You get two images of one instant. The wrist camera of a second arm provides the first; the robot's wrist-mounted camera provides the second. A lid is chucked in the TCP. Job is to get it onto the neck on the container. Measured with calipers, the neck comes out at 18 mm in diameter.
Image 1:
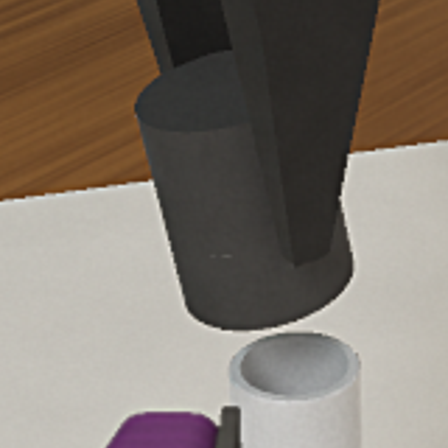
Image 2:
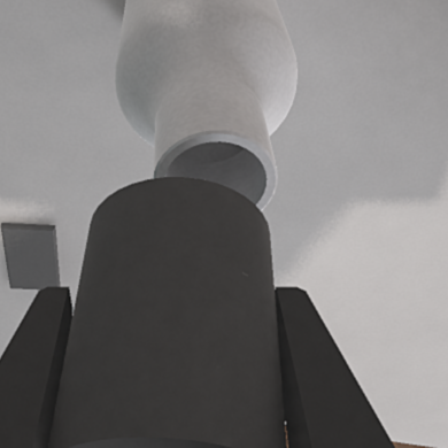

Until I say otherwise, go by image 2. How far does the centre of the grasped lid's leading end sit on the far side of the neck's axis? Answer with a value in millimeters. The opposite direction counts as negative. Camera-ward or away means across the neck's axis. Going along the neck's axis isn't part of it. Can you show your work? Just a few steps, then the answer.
Image 2: leading end at (179, 236), neck at (215, 183)
Image 1: leading end at (269, 282), neck at (294, 365)
Let g be the gap along the axis, d the offset away from image 2's camera, and s the offset to the right in image 2
s ≈ -5.3 mm
In image 2 it looks 6.4 mm out along the axis: 0.62 g + 0.78 d + 0.04 s = 6.4
In image 1 it looks 11.1 mm out along the axis: 0.85 g - 0.27 d - 0.46 s = 11.1
Solving: g = 10.3 mm, d = 0.3 mm
Answer: 0.3
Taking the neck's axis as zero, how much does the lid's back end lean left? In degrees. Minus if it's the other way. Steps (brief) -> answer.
Leading end at (179, 236)
20 mm back along its center line: (171, 384)
If it were straight, that would be at (181, 369)
The difference has a component of 12.0 px left
At about 9.42 px/mm, that's 12.0 / 9.42 = 1.3 mm
Its back end leans asin(1.3 / 20) = 4° that way, so its leading end points right
Answer: 4
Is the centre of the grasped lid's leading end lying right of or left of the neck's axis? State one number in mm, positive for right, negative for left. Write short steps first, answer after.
Leading end at (179, 236), neck at (215, 183)
Gap along the axis ≈ 10.3 mm
Pushed straight on, it lands at (178, 187)
Its miss has a component of 36.8 px left
Scale that way ≈ 6.92 px/mm
Offset = 36.8 / 6.92 = 5.3 mm
Answer: -5.3
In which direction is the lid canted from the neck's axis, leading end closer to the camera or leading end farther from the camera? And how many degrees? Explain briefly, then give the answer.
If it were straight, the lid would be seen about 43° from end-on
It's seen about 52° from end-on
Its back end leans 52 - 43 = 9° farther from the camera, so its leading end points closer to the camera
Answer: closer, 9 deg
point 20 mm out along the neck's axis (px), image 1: (289, 234)
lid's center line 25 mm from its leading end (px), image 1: (231, 120)
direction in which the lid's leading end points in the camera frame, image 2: [0.05, -0.72, 0.69]
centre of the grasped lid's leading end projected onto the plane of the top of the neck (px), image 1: (272, 348)
